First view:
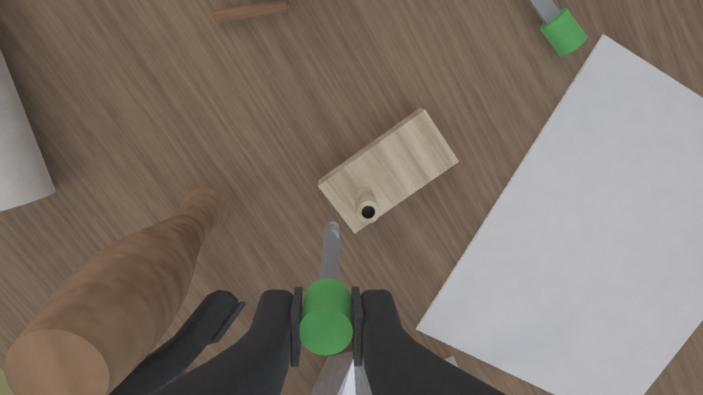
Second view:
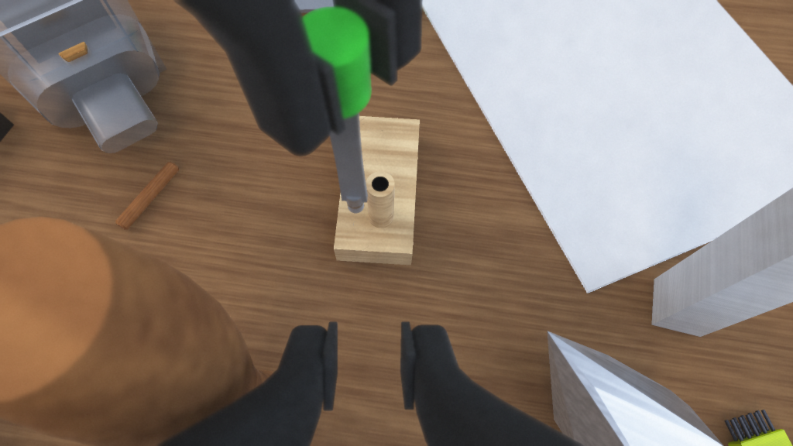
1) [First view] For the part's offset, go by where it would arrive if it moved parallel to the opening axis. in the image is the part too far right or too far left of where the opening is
too far left
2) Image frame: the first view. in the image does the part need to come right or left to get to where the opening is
right
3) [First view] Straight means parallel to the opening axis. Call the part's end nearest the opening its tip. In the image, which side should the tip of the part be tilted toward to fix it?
Left
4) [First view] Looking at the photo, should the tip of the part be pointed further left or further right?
It should be pointed further left.
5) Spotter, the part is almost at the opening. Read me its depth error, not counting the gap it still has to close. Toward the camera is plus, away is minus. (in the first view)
-1 mm
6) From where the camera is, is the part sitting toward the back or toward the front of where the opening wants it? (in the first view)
back
